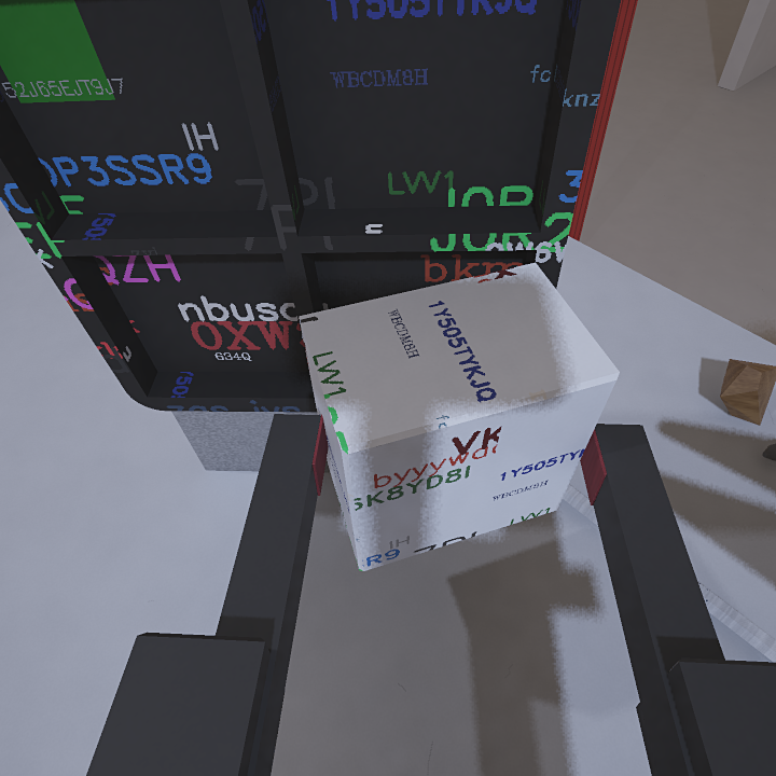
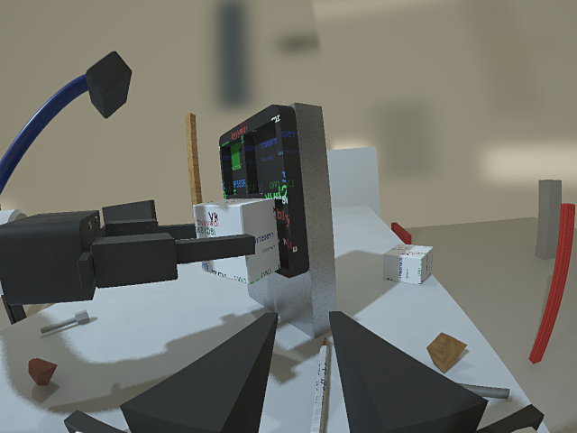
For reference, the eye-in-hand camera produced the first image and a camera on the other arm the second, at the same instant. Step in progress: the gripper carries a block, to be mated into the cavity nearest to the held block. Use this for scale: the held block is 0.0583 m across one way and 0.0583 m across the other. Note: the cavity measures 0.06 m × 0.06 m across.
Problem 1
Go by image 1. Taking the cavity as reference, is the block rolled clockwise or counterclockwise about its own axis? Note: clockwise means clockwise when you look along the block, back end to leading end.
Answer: Clockwise
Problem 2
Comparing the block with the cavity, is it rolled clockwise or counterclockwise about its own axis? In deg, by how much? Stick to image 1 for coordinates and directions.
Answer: 2.1 degrees clockwise
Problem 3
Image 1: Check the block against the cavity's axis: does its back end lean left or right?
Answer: Right
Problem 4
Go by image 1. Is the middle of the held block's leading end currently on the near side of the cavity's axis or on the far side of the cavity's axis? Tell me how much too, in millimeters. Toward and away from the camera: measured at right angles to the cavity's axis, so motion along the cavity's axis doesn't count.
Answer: 3.2 mm to the near side
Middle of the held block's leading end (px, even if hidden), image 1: (417, 368)
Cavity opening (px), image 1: (418, 335)
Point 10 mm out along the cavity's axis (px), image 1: (418, 360)
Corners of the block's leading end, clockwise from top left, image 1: (302, 315), (529, 264), (498, 405), (328, 452)
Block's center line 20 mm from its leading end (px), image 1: (444, 424)
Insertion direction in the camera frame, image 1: [0.05, -0.77, 0.63]
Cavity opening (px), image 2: (267, 231)
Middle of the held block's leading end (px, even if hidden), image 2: (251, 231)
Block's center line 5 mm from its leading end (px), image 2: (247, 232)
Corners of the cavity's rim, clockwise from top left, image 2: (249, 199), (282, 198), (289, 270), (255, 257)
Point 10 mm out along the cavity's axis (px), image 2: (257, 233)
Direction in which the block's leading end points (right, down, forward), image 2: [0.56, -0.18, 0.81]
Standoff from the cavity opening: 15.9 mm
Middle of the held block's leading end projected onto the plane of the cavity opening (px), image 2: (266, 228)
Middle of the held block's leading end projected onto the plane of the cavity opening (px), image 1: (418, 327)
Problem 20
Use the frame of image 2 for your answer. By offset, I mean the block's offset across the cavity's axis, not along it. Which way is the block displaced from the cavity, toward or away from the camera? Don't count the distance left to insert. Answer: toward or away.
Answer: toward
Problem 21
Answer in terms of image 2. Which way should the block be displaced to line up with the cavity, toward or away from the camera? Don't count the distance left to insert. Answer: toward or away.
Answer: away
